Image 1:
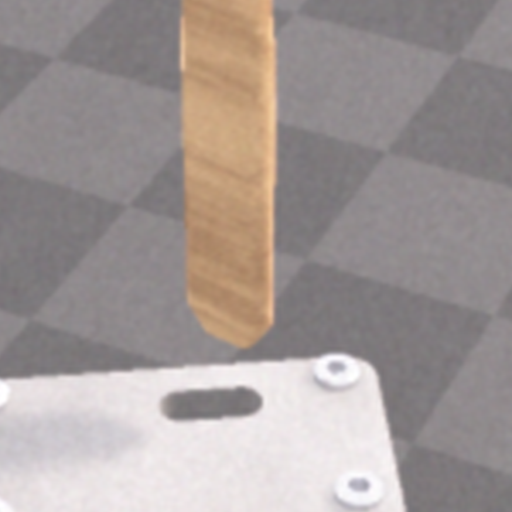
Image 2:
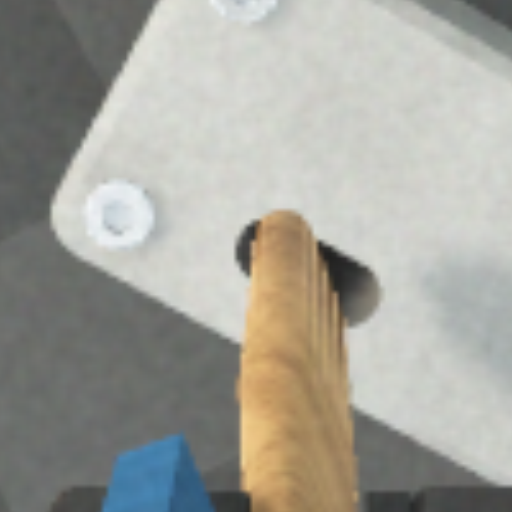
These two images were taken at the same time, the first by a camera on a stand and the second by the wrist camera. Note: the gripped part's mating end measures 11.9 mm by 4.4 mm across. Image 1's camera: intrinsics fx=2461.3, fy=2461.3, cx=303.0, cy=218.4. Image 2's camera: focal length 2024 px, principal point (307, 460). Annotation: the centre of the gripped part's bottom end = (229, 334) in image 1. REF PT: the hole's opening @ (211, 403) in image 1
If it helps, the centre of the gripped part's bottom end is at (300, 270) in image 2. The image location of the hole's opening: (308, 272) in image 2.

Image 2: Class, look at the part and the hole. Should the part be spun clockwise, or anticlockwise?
anticlockwise

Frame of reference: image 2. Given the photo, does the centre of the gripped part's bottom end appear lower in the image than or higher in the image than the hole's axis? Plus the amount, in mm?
3 mm higher

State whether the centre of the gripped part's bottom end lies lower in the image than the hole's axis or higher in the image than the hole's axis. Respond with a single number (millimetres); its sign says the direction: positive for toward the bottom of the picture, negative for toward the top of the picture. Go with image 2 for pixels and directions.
-3

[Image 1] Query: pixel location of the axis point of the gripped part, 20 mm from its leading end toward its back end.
(228, 205)

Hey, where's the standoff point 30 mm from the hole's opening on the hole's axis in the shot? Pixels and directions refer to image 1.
(208, 218)

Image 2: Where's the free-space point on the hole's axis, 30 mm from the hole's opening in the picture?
(308, 369)

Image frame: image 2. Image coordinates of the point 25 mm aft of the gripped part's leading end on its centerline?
(299, 355)

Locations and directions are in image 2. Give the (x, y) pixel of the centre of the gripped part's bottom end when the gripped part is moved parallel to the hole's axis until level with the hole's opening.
(301, 233)

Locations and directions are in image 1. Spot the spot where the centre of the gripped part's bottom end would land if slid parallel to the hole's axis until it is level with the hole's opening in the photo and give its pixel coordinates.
(230, 416)
